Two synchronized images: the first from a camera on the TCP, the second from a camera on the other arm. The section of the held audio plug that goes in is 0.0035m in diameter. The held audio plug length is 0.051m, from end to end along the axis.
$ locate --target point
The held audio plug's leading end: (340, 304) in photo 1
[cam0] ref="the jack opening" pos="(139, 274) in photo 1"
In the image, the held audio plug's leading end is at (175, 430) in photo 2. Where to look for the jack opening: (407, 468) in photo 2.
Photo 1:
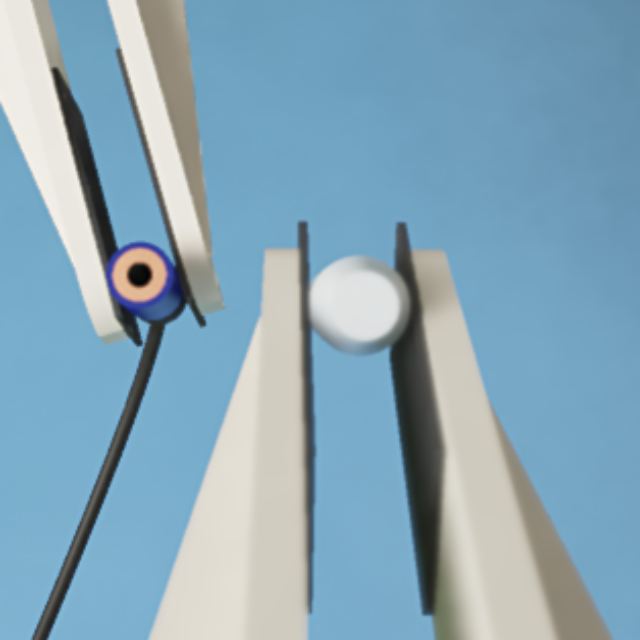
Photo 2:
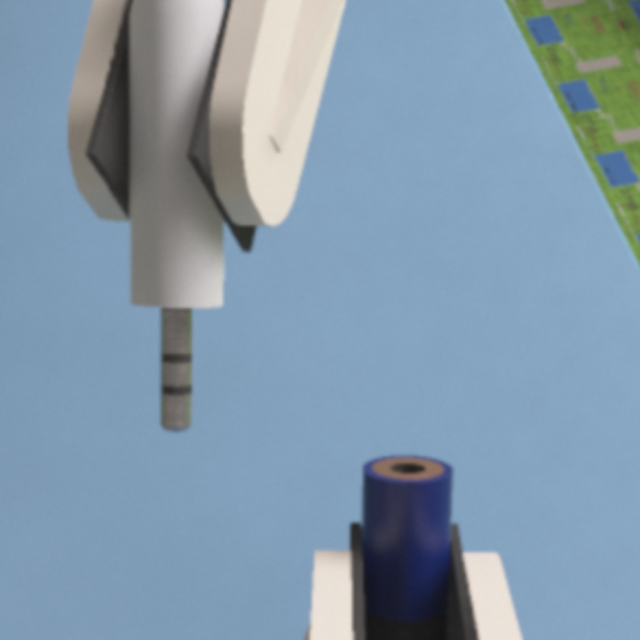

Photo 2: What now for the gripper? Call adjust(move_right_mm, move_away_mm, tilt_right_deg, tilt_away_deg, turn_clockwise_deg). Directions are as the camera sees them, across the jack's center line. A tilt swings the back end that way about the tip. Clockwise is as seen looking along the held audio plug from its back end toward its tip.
adjust(24.9, -12.9, -1, -7, 0)
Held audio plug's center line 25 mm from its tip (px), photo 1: (349, 305)
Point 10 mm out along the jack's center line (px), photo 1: (129, 264)
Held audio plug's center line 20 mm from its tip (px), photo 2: (177, 249)
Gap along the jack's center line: 0 mm
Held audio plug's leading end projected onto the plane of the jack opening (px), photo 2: (175, 432)
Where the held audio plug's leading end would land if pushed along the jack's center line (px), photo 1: (339, 305)

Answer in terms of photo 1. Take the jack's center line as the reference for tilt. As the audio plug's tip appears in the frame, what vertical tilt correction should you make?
Tip tilted down

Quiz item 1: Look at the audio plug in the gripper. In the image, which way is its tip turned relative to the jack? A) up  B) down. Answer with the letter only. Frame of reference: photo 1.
A
